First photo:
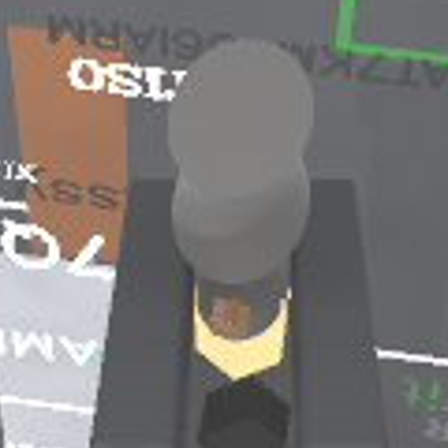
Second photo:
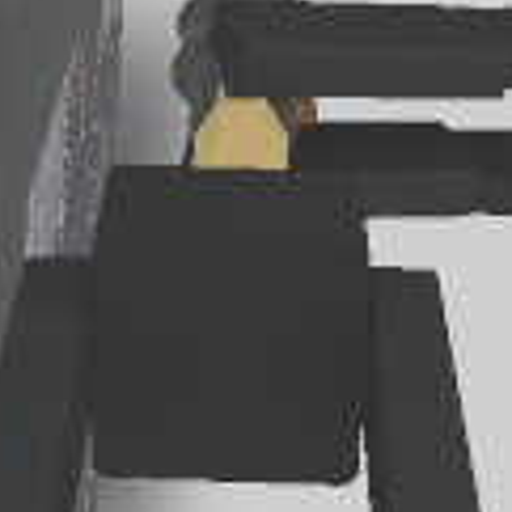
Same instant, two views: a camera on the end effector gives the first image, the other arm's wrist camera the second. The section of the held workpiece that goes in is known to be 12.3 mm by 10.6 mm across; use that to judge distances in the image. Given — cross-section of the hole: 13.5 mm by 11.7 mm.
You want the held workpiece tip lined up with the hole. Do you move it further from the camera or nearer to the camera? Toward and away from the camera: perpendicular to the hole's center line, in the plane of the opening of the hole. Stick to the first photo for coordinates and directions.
nearer
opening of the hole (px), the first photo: (244, 424)
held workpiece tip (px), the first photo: (242, 335)
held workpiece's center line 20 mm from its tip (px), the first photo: (241, 241)
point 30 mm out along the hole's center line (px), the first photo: (243, 297)
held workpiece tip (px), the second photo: (240, 180)
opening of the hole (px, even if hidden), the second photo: (249, 276)
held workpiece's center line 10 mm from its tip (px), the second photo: (241, 139)
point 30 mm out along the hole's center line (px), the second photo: (252, 139)
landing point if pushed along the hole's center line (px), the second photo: (237, 272)
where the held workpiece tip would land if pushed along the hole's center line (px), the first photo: (242, 413)

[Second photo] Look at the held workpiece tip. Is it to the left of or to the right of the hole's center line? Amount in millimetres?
1 mm left

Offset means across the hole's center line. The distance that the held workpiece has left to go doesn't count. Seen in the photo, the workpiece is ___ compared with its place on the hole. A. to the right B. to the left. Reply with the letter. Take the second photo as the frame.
B
